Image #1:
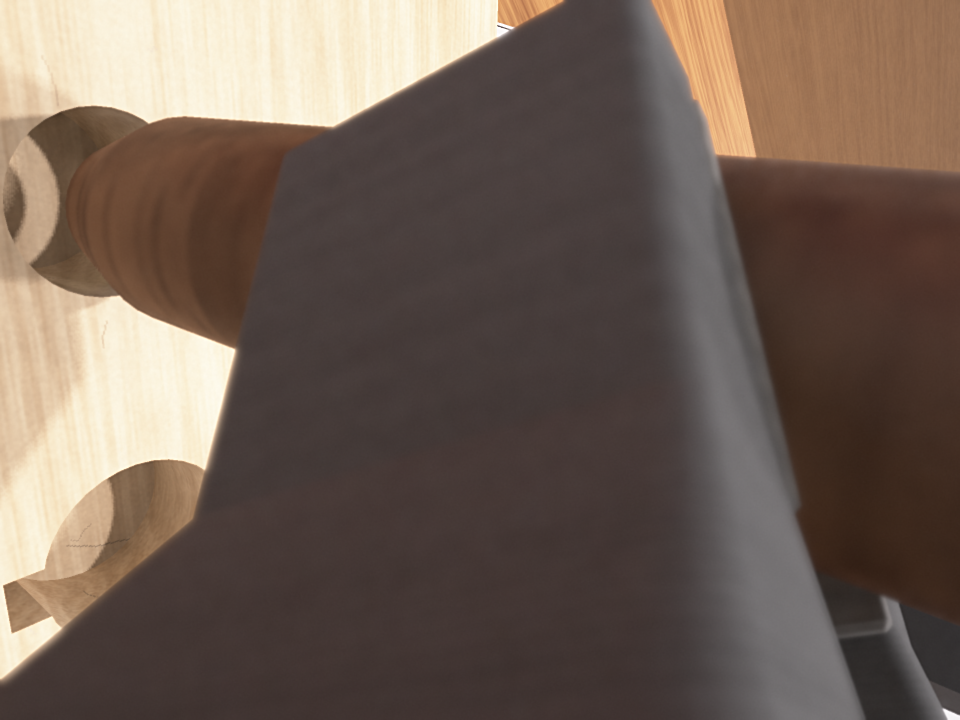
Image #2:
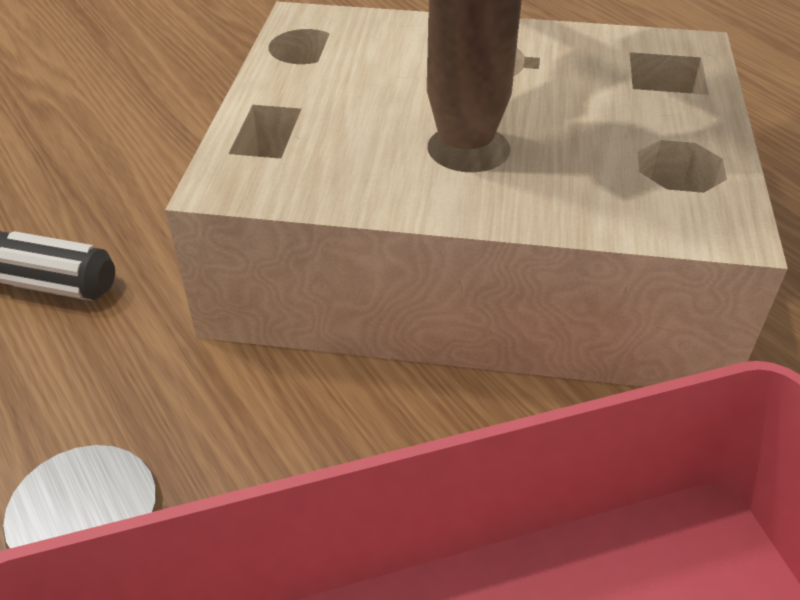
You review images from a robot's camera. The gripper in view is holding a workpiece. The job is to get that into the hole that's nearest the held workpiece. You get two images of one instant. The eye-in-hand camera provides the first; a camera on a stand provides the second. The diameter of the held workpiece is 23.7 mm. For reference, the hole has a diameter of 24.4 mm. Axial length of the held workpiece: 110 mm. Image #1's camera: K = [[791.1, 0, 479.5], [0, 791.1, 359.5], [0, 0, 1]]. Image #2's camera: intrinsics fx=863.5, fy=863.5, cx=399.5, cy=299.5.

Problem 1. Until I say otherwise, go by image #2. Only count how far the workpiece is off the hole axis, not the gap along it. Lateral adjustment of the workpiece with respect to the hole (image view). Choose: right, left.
Right
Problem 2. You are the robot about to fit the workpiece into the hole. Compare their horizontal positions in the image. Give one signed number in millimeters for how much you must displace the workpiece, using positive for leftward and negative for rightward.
-1.0 mm
